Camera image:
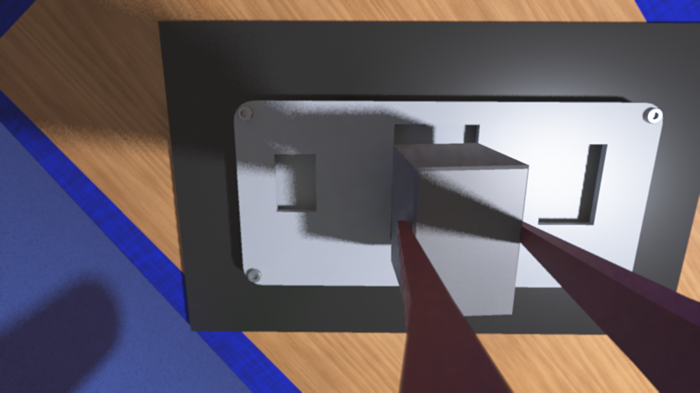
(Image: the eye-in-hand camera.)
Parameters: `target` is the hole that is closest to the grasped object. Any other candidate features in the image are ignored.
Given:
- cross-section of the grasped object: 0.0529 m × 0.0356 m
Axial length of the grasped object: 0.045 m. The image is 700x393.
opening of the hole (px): (433, 184)
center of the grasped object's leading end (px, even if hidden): (432, 203)
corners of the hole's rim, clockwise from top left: (394, 124), (480, 124), (469, 240), (390, 240)
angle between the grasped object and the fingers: 3°
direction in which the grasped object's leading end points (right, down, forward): [-0.03, -0.27, 0.96]
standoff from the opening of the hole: 12.8 mm
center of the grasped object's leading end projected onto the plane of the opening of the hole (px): (426, 195)
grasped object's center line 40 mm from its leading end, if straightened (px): (457, 236)

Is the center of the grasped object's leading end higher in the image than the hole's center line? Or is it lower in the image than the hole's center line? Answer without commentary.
lower

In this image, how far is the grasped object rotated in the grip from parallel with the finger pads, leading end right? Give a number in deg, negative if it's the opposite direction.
-2

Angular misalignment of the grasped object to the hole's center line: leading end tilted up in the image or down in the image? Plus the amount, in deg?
up, 2°

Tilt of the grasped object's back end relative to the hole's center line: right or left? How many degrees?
right, 2°

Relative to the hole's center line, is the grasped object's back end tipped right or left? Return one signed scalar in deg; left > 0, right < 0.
-2

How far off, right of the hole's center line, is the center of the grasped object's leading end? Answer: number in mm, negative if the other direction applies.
-3.0

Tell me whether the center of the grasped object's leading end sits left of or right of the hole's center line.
left
